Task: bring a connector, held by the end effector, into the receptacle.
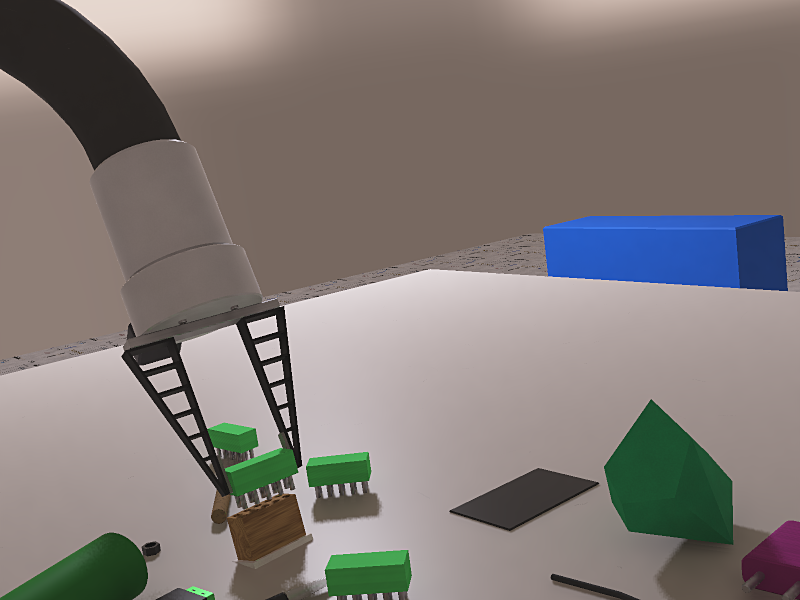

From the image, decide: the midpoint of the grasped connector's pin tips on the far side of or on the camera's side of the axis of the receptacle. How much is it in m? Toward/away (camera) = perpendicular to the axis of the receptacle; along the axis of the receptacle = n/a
Unclear from this view: probably between 0.0090 m to the camera's side and 0.0030 m to the far side. A closer look or another angle would help.
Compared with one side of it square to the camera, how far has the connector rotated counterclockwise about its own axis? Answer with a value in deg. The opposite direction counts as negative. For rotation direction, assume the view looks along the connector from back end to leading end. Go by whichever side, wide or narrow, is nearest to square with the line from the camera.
21.2
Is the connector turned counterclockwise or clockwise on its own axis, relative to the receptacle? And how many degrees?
clockwise, 12.8°
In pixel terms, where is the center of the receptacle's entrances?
x=261, y=505
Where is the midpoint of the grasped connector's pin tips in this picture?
x=266, y=498
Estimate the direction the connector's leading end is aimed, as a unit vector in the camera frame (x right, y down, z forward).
[0.25, 0.97, 0.07]
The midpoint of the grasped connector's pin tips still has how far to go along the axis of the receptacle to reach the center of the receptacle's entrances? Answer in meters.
0.0034 m
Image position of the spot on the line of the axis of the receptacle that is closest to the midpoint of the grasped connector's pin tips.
x=260, y=500
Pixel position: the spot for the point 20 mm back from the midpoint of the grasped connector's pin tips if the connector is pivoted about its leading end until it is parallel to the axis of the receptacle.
x=258, y=466
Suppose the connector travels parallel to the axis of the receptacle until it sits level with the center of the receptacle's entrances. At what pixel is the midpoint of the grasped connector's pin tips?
x=268, y=503
